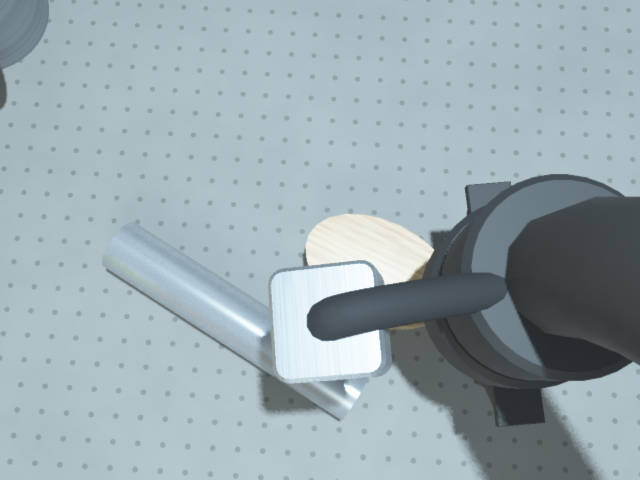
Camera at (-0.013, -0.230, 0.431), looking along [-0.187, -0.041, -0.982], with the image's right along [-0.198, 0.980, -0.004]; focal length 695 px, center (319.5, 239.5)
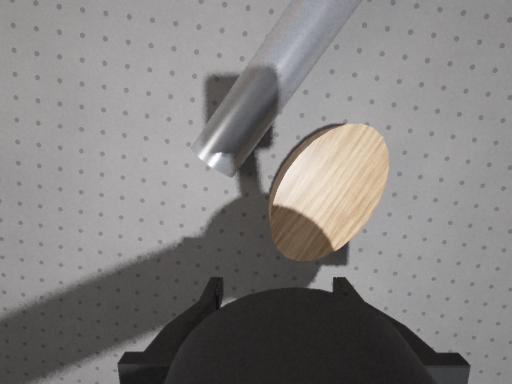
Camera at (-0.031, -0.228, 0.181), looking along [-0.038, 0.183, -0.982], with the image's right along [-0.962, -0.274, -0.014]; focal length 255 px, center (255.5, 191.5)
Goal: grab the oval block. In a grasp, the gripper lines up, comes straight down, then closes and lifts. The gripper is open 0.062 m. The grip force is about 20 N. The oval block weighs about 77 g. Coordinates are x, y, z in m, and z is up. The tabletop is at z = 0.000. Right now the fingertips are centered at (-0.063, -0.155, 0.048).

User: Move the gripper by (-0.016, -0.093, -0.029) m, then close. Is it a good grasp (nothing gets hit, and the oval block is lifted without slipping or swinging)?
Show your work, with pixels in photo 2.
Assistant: Open fingertips: (292, 134) and (393, 133)
Their height above the table: 0.019 m
Way in: clear.
The fingers overlap it by 0.013 m from their tips.
They meet a corner or a slope.
That's too steep for friction to hold.
Answer: No.

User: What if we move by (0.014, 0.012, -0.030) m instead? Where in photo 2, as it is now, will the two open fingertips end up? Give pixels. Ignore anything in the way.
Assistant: (206, 272) and (295, 272)

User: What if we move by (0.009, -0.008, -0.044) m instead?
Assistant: (223, 239) and (308, 239)
